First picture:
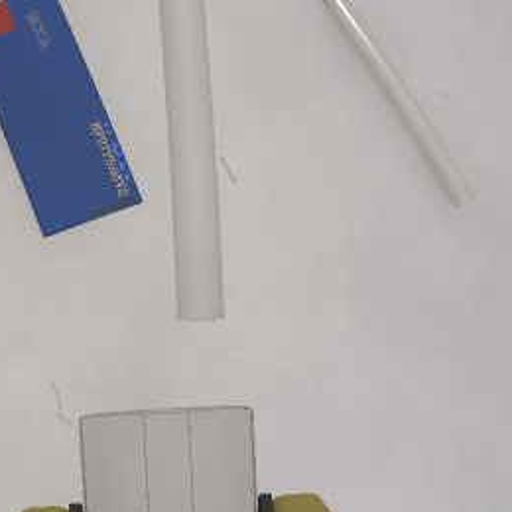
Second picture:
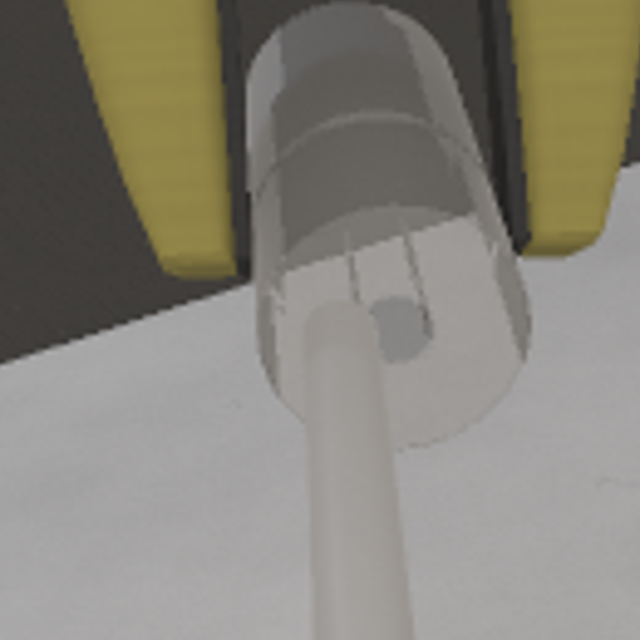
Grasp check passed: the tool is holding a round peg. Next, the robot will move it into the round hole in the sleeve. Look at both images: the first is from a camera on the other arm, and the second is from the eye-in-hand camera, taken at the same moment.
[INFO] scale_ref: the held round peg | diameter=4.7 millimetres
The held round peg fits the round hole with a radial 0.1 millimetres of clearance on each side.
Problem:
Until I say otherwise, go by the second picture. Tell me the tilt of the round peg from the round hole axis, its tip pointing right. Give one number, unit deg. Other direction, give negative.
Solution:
1
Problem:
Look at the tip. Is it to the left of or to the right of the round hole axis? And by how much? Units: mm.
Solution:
left, 3.5 mm
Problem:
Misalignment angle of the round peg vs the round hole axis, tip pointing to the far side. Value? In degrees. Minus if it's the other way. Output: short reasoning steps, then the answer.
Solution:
If it were straight, the round peg would be seen about 27° from end-on
It's seen about 24° from end-on
Its back end leans 27 - 24 = 3° to the near side, so its tip points to the far side
Answer: 3
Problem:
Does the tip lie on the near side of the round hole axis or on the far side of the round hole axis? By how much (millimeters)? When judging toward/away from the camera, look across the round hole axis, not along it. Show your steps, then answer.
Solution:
The second picture: tip at (340, 334), round hole at (395, 334)
The first picture: tip at (200, 319), round hole at (165, 410)
Let g be the gap along the axis, d the offset away from the second picture's camera, and s the offset to the right in the second picture
s ≈ -3.5 mm
In the second picture it looks -0.6 mm out along the axis: 0.46 g + 0.89 d + 0.03 s = -0.6
In the first picture it looks 9.0 mm out along the axis: 1.0 g + 0.03 d = 9.0
Solving: g = 9.2 mm, d = -5.3 mm
Answer: near side, 5.3 mm
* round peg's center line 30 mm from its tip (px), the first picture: (184, 37)
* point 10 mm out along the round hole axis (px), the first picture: (159, 317)
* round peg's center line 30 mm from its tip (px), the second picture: (360, 581)
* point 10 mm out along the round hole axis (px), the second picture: (408, 405)
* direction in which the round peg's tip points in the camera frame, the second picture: [0.05, -0.52, 0.85]
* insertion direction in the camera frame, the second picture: [0.02, -0.57, 0.82]
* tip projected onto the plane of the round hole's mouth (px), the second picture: (331, 272)
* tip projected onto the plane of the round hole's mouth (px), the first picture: (206, 410)
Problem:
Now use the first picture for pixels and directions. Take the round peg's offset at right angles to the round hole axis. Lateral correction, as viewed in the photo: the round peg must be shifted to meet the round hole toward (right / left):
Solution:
Left
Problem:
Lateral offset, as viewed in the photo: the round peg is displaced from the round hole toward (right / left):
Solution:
Right
